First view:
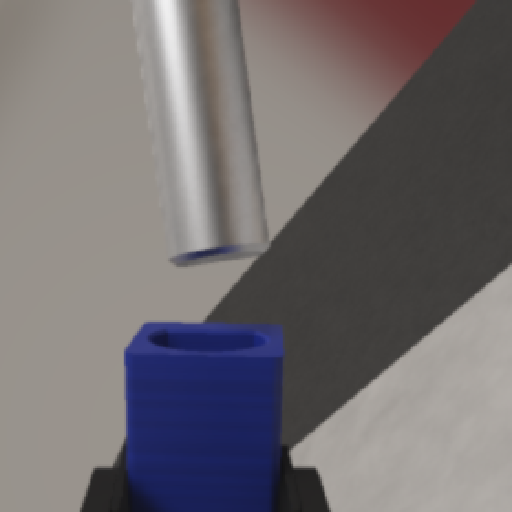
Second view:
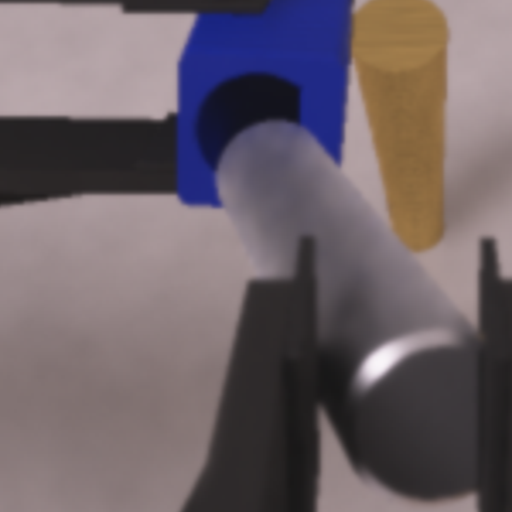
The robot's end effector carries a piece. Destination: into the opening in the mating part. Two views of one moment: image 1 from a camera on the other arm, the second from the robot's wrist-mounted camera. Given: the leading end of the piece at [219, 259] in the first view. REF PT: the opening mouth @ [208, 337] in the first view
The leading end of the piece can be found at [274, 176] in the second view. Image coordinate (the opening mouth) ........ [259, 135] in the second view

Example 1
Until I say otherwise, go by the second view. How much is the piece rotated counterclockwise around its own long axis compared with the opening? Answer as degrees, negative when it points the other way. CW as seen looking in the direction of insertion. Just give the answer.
3.2
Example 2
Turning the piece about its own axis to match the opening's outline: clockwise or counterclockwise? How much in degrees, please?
clockwise, 3.2°
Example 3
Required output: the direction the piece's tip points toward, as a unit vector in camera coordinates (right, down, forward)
[-0.24, -0.27, 0.93]
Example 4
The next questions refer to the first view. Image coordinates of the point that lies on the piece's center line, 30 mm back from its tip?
[192, 58]
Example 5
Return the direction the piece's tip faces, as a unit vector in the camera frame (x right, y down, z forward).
[0.14, 0.98, 0.11]
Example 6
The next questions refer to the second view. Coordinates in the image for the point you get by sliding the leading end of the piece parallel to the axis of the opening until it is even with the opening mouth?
[280, 145]
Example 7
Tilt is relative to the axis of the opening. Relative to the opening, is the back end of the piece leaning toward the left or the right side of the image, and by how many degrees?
Toward the right side, 10.7 degrees
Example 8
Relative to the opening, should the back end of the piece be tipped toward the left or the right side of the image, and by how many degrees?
Toward the left side, 10.7 degrees
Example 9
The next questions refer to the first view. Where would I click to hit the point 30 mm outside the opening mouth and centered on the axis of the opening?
[210, 132]
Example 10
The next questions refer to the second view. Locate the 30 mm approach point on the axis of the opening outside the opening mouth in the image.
[240, 221]
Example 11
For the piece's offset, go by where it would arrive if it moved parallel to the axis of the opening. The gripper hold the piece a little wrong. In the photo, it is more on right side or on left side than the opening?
Right side
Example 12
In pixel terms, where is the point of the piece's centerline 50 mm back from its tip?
[345, 284]
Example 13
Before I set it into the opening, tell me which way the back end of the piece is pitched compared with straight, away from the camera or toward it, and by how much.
Toward the camera by 11.5°
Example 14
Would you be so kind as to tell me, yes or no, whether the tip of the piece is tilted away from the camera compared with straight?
Yes
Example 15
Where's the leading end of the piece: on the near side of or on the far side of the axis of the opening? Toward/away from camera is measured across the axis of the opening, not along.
far side
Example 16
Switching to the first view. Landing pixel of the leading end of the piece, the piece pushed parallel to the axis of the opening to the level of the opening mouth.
[218, 333]
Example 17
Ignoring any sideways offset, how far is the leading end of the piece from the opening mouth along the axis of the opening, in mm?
11.6 mm
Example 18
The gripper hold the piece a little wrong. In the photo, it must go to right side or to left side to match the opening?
Left side
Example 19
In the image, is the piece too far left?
No
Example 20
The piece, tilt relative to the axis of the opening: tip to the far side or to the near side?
near side
